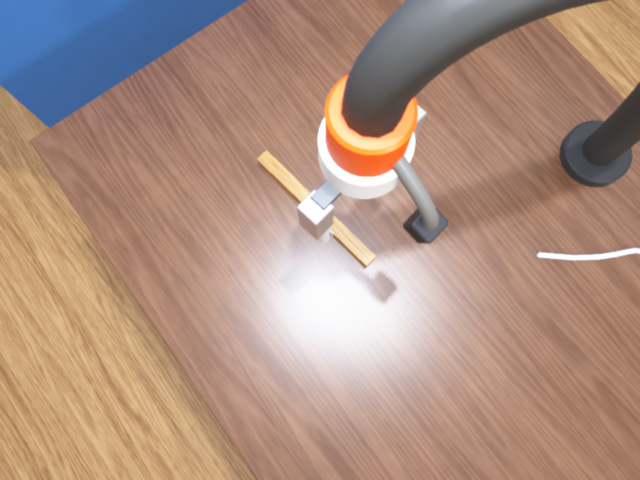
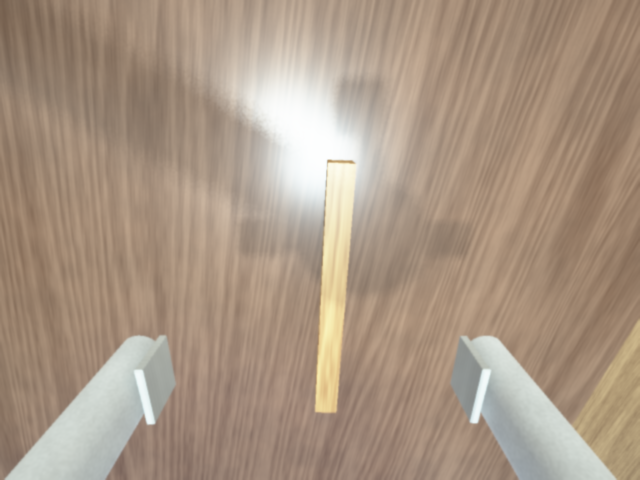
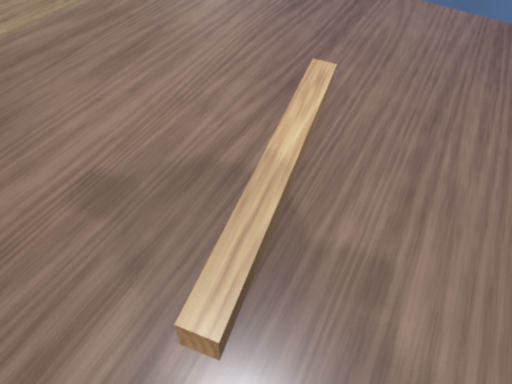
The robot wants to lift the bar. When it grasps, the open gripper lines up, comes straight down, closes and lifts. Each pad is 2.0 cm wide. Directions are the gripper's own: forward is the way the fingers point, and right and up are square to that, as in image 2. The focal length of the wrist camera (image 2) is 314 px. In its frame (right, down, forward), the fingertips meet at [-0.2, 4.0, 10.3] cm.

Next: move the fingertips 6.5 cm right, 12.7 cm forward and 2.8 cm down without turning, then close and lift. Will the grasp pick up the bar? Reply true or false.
false

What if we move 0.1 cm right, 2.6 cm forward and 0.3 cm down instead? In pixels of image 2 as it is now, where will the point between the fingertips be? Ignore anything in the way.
[316, 320]

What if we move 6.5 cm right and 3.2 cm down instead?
[490, 429]

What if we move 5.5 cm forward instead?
[314, 280]

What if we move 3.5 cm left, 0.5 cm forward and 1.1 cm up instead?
[207, 320]
